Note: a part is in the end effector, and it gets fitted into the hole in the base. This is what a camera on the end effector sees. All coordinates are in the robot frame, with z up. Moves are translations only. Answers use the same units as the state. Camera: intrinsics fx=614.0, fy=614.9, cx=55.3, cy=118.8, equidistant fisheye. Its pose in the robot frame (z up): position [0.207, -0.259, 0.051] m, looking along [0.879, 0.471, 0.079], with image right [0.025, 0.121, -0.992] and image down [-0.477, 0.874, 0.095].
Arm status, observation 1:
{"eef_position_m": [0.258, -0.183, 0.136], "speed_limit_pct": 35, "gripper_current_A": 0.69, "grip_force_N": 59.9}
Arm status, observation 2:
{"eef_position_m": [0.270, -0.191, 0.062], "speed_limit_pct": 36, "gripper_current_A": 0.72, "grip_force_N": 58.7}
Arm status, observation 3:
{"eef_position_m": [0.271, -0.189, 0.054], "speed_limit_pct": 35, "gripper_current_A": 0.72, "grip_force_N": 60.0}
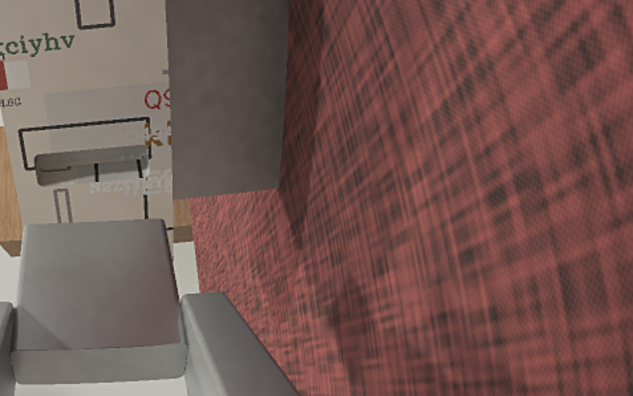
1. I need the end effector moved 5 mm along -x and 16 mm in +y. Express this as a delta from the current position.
[-0.005, 0.016, 0.000]
